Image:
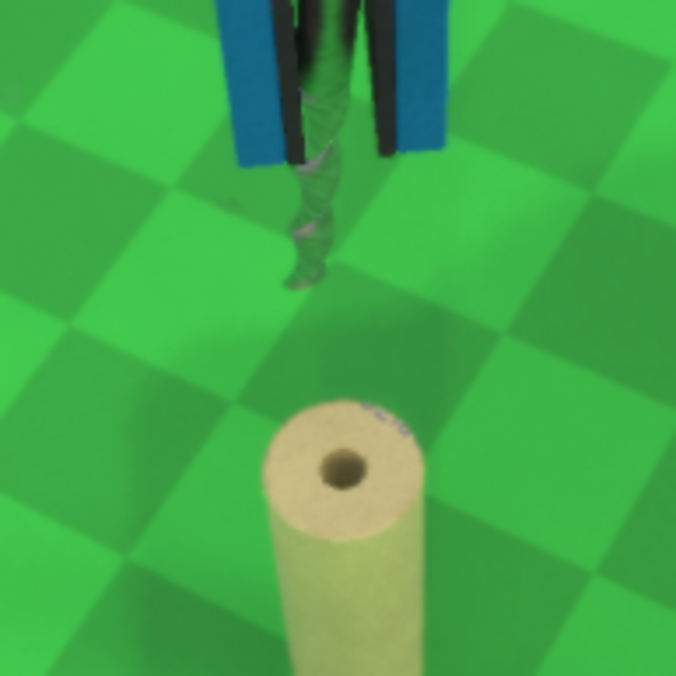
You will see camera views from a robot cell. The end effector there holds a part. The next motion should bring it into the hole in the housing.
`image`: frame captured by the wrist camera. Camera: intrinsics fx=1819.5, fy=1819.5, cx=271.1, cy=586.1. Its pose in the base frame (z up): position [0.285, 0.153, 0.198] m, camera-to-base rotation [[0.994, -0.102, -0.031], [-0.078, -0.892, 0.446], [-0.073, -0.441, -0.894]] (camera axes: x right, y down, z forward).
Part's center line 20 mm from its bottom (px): (315, 157)
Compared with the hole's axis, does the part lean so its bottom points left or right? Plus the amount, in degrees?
5 deg left
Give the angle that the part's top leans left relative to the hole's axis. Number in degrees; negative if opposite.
-5
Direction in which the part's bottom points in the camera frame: [-0.02, 0.28, 0.96]
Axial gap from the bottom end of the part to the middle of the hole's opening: 27.0 mm
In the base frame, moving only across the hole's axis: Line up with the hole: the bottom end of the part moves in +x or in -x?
+x
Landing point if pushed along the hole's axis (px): (320, 444)
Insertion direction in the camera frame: [0.07, 0.44, 0.89]
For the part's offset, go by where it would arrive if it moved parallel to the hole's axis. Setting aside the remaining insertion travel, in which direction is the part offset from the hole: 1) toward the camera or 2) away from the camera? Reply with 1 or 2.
2
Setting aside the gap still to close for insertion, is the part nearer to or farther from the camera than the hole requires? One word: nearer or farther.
farther
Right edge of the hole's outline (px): (366, 465)
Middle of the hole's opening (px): (342, 467)
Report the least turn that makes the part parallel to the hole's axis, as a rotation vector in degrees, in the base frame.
[-10, -5, 0]
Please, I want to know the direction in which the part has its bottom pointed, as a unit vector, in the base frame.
[-0.08, 0.18, -0.98]
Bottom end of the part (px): (304, 278)
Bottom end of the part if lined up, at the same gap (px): (330, 304)
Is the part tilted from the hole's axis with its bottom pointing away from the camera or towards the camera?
Away
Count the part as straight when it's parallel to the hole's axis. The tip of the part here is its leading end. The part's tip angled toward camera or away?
away
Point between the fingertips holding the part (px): (333, 71)
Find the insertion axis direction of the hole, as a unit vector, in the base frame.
[0.00, 0.00, -1.00]
